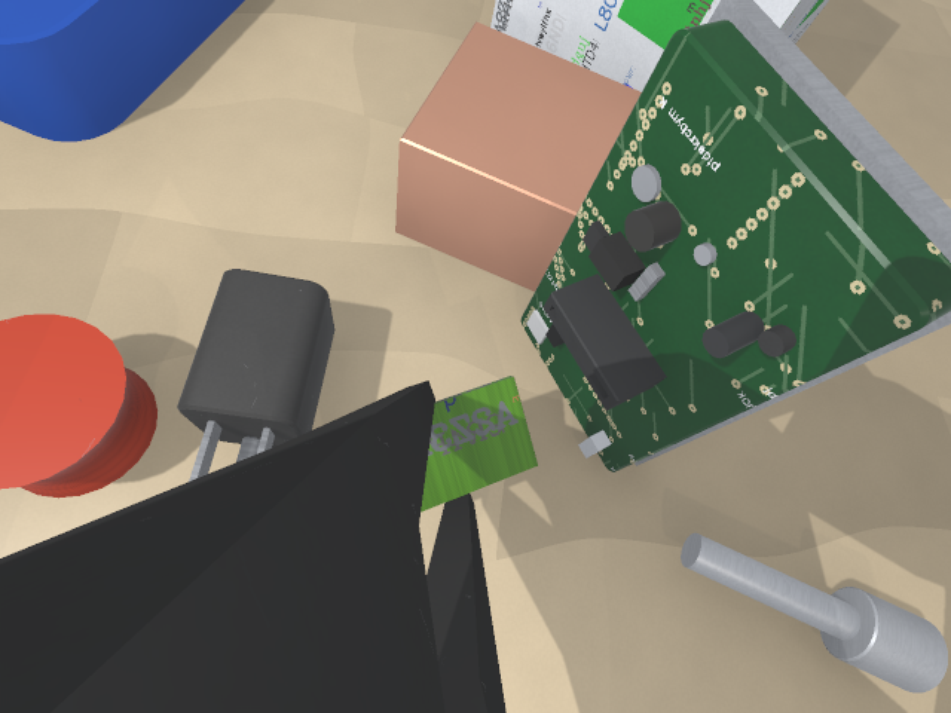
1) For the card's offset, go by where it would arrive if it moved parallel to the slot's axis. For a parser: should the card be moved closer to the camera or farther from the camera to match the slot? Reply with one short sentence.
It should be moved closer to the camera.

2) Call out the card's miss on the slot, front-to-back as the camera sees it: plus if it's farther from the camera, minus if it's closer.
+18.0 mm

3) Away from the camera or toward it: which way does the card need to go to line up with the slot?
toward

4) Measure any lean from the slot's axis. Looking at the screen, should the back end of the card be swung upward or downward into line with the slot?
downward

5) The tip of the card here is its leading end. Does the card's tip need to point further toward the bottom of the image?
No

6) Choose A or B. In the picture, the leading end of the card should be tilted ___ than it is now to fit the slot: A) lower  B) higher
B

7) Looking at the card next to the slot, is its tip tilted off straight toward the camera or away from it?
Its tip is tilted off toward the camera.

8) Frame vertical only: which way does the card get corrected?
Toward the top

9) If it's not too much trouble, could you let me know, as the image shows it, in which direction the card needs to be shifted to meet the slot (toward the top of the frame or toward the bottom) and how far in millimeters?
Toward the top of the frame, 9.5 mm

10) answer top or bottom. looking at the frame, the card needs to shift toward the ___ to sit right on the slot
top
